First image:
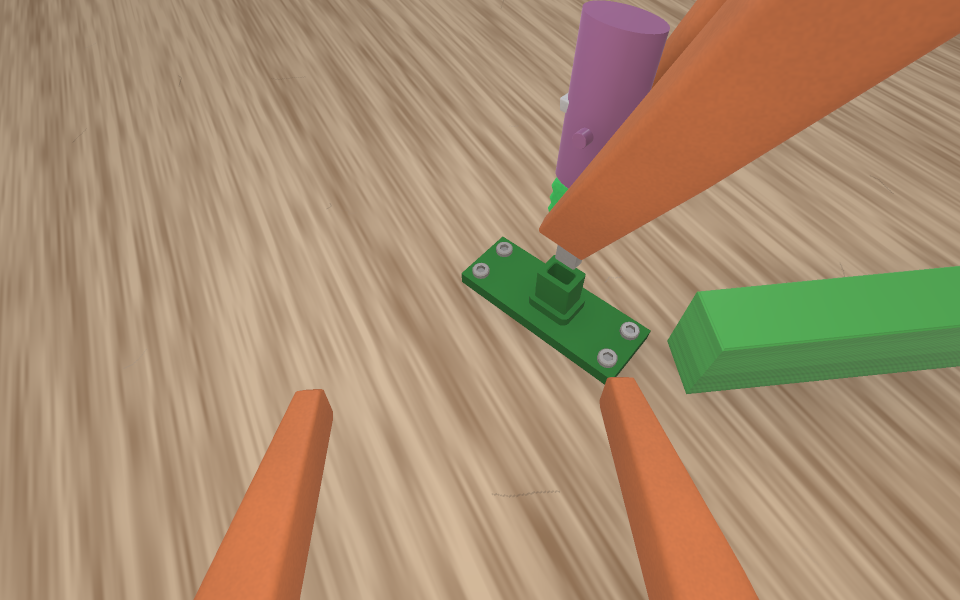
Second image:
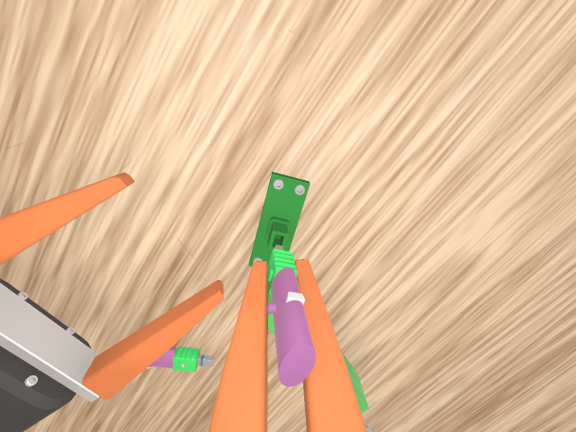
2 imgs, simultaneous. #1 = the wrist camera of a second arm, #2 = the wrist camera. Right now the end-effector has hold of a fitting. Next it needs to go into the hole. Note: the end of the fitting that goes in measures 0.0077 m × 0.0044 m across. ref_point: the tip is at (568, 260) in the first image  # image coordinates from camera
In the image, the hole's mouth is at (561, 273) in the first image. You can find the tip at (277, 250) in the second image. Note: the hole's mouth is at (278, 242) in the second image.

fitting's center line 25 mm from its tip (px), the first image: (581, 200)
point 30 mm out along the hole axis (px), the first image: (572, 209)
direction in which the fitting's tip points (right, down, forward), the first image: [0.00, 0.60, 0.80]
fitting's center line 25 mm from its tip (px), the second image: (281, 276)
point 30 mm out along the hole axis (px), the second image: (278, 269)
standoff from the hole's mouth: 8.1 mm
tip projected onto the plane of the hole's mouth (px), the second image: (277, 244)
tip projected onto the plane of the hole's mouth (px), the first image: (565, 275)
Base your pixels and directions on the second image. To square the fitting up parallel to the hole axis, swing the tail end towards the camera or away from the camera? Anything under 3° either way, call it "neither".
neither
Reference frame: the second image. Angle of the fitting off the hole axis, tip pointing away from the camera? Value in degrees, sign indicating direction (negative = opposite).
-1
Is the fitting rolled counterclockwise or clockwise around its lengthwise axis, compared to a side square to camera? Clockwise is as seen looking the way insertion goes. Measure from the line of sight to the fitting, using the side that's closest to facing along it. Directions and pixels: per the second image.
clockwise
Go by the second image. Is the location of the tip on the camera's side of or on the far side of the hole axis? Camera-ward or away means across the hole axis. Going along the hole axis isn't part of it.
far side
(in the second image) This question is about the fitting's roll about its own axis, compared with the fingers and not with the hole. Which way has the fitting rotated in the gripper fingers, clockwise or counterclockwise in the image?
Clockwise
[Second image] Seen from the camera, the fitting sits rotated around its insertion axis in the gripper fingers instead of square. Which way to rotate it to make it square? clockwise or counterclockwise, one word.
counterclockwise
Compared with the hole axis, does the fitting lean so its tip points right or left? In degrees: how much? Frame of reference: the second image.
4° left
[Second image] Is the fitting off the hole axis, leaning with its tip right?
no
